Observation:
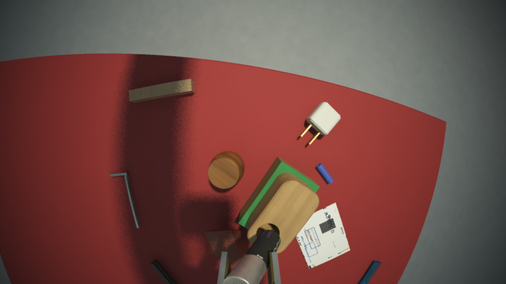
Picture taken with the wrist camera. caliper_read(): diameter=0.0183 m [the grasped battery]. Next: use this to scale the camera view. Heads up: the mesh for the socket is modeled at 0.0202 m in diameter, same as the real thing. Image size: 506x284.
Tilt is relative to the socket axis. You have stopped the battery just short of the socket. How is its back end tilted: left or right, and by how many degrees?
Left, 19°
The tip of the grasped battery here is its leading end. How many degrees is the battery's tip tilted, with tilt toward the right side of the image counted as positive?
19°
